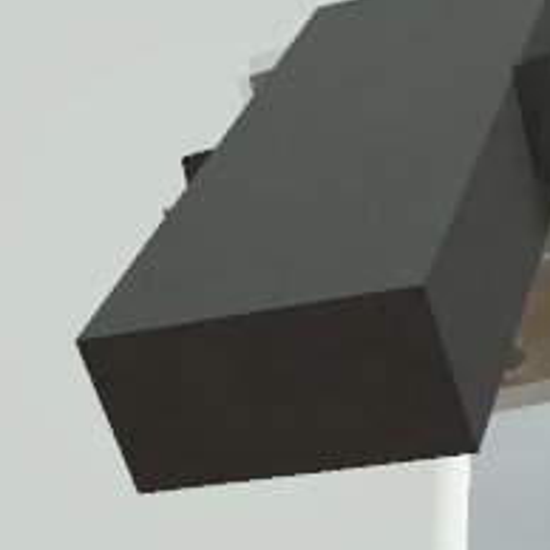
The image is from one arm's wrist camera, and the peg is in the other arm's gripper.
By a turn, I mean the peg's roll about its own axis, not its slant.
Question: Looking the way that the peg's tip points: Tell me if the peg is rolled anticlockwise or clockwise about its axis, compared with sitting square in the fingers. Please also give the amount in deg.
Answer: Anticlockwise, 4.0°

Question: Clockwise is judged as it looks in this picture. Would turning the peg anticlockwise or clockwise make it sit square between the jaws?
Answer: Anticlockwise

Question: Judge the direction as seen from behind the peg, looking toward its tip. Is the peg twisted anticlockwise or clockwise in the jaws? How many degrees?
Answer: Anticlockwise, 4.0°

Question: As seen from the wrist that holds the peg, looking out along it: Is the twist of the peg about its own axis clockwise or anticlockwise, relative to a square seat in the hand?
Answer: Anticlockwise
